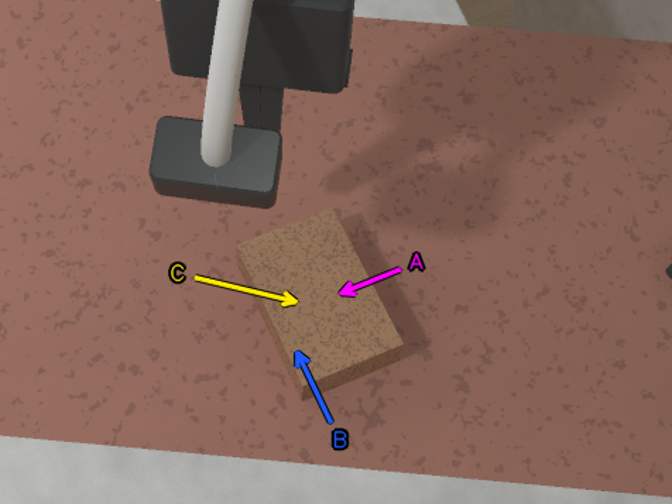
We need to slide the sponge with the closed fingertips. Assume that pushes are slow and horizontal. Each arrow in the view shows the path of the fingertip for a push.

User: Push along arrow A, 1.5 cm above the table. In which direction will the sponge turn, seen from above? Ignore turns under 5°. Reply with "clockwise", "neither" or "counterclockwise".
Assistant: neither
